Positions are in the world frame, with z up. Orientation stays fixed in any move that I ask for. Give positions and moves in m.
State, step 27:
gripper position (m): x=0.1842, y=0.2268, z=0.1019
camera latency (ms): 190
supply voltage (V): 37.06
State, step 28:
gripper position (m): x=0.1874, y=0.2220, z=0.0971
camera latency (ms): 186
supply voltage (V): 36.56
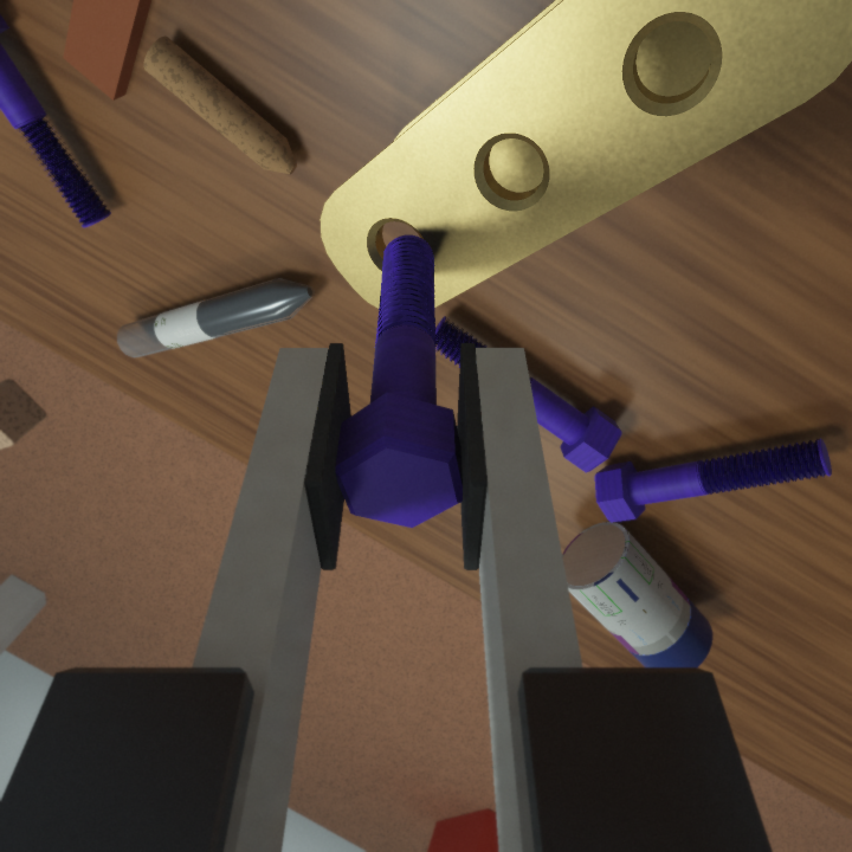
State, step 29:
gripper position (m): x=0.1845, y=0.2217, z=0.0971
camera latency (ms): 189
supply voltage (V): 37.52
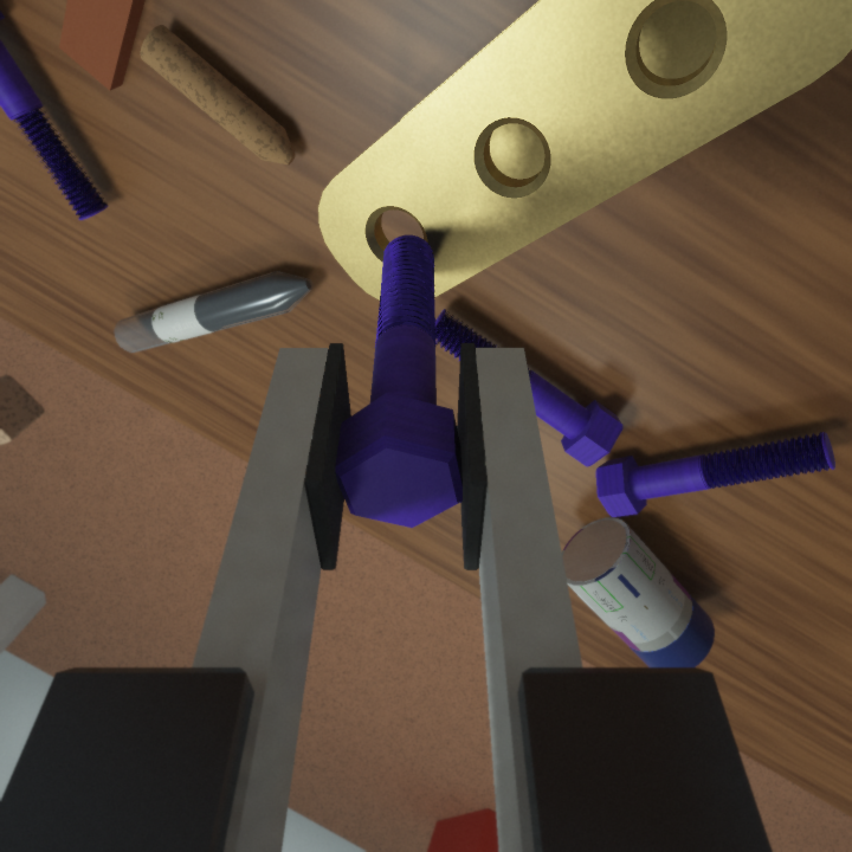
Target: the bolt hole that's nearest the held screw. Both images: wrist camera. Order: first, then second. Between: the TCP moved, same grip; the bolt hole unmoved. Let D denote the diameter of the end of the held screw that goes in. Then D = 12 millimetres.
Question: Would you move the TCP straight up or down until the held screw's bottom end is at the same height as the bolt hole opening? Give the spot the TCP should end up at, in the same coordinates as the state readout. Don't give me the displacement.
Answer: x=0.1845, y=0.2217, z=0.0950
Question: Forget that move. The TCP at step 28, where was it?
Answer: x=0.1874, y=0.2220, z=0.0971
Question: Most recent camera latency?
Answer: 189 ms
